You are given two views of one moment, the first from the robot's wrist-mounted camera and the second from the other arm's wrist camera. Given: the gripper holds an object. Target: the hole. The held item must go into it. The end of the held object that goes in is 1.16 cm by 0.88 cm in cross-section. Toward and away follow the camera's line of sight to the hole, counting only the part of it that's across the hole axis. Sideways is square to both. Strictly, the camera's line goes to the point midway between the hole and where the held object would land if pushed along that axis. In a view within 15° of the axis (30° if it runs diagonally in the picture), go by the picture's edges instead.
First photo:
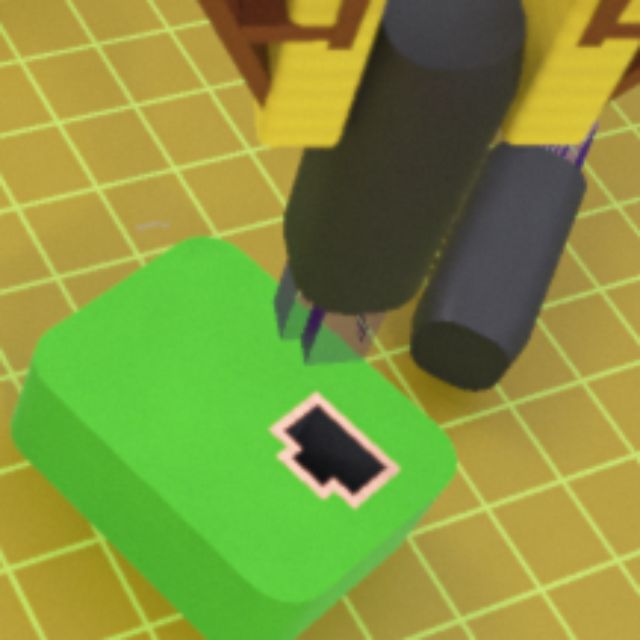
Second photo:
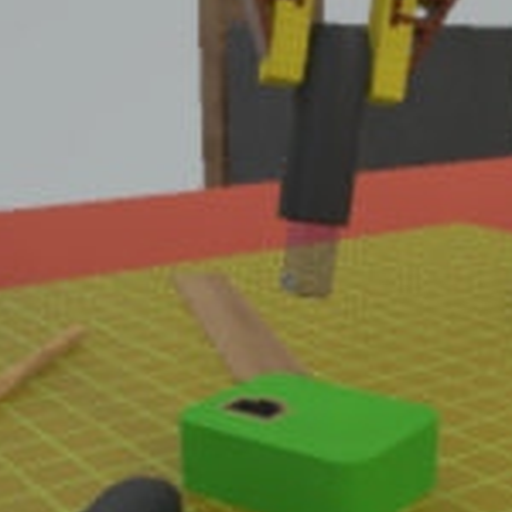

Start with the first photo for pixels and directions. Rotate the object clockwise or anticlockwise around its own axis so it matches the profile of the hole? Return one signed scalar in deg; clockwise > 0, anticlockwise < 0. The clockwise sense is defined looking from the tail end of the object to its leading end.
-37
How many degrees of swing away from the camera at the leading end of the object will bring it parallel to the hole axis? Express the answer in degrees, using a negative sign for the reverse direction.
-14
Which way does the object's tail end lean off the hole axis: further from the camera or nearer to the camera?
Nearer
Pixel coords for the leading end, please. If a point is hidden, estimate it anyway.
[324, 317]
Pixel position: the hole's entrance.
[334, 449]
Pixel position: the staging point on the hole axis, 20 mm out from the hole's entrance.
[396, 355]
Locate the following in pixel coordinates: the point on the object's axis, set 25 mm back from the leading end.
[372, 197]
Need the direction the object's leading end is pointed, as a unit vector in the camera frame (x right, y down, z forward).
[0.01, 0.37, 0.93]
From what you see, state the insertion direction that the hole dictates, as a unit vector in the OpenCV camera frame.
[-0.17, 0.52, 0.84]
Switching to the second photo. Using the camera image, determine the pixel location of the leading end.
[302, 294]
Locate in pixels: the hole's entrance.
[255, 408]
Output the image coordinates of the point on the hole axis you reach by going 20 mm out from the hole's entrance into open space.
[253, 319]
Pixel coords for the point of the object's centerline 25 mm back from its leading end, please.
[318, 174]
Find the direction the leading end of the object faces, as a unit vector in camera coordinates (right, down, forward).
[-0.14, 0.98, 0.12]
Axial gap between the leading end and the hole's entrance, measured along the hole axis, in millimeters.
25 mm
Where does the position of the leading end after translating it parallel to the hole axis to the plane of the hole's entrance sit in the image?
[302, 405]
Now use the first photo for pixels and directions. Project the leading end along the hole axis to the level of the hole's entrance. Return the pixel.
[255, 439]
